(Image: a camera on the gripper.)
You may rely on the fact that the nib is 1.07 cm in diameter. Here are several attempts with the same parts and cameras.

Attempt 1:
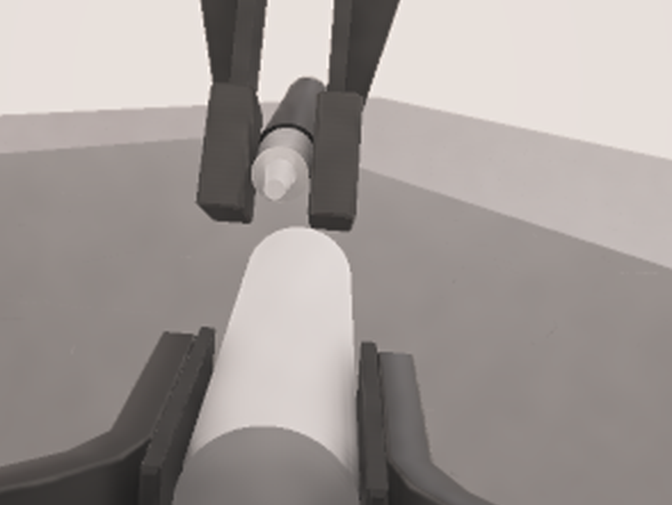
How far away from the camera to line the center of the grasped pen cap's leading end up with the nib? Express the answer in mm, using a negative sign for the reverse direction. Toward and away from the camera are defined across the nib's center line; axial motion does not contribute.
-5

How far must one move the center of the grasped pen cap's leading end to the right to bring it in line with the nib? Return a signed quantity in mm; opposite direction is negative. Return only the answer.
-6
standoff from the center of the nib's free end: 18 mm

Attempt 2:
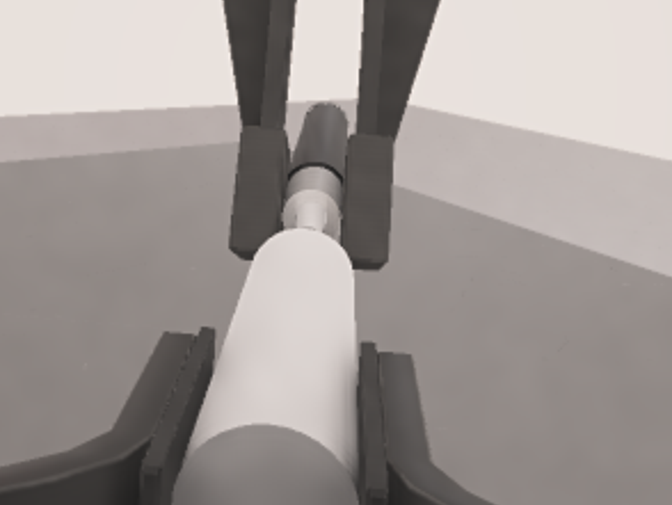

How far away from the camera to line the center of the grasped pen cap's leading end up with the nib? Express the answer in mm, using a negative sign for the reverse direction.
0

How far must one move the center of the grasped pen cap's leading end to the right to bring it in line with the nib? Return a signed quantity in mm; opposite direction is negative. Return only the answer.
0
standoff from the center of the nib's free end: 18 mm

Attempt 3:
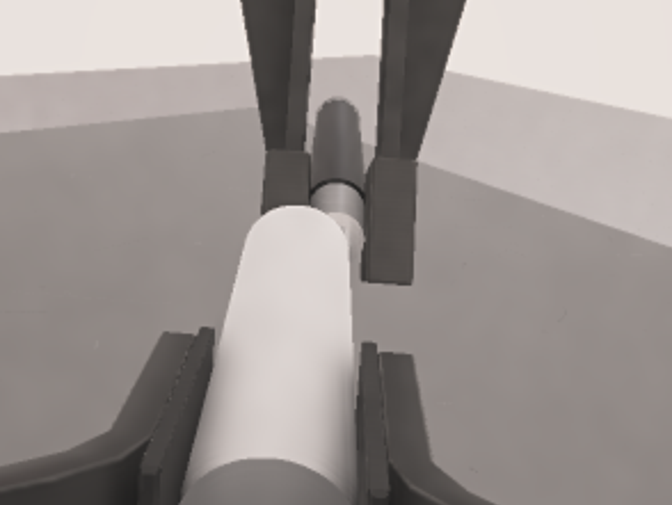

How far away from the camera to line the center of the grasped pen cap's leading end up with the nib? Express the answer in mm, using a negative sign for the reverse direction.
9

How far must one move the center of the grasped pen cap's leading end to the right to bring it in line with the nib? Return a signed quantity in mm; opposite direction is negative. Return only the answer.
6
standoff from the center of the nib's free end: 20 mm

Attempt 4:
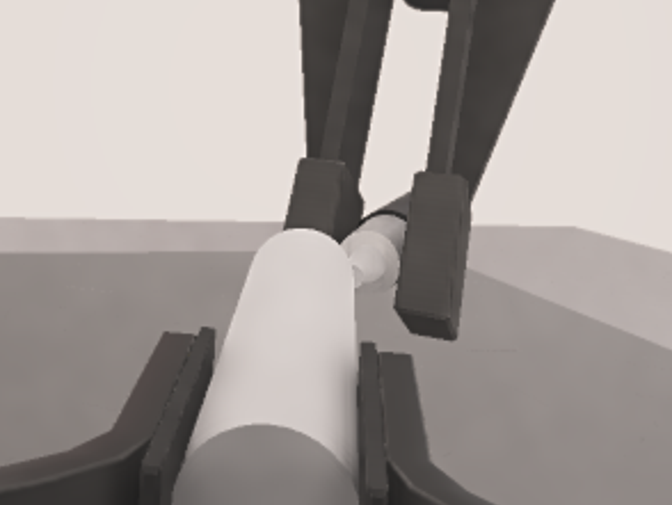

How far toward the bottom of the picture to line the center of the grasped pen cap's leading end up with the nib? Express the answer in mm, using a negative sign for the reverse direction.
0

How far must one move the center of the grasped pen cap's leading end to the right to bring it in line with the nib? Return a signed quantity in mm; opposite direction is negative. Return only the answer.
5
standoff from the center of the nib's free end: 5 mm

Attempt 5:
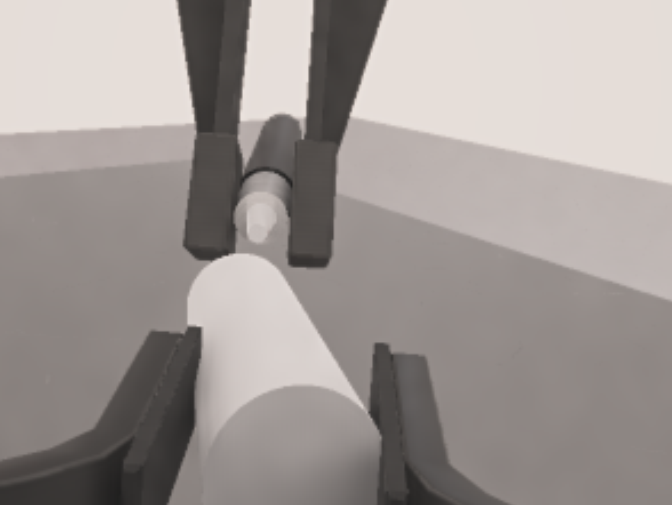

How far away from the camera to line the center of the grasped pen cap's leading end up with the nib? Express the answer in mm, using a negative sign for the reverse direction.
-2
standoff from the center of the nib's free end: 27 mm

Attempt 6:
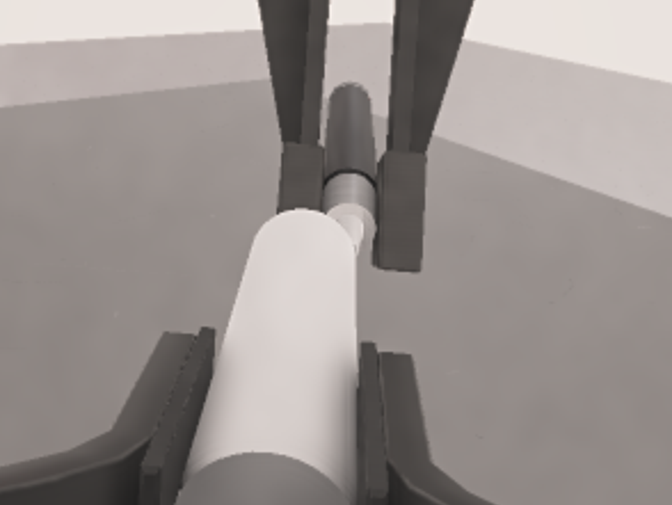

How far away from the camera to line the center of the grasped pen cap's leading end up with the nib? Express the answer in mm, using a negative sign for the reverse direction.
11

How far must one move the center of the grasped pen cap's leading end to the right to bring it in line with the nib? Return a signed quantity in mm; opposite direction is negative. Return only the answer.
7
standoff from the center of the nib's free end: 26 mm

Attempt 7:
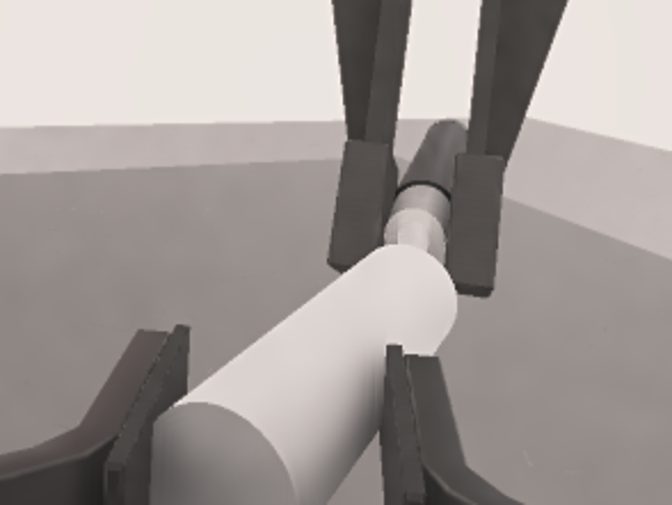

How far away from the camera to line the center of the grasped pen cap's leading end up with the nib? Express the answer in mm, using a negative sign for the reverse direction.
1

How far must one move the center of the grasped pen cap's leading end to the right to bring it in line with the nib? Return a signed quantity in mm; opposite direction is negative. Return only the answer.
-1
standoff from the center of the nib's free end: 16 mm

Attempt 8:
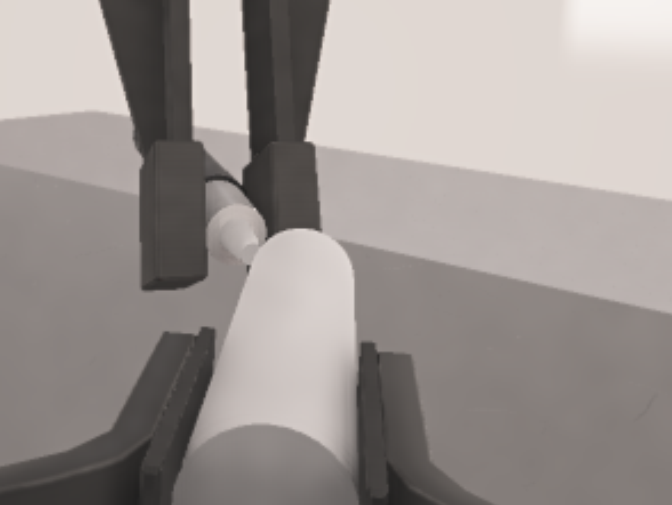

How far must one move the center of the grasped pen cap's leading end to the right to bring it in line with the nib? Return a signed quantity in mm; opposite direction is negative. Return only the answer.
-4
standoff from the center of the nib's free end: 10 mm
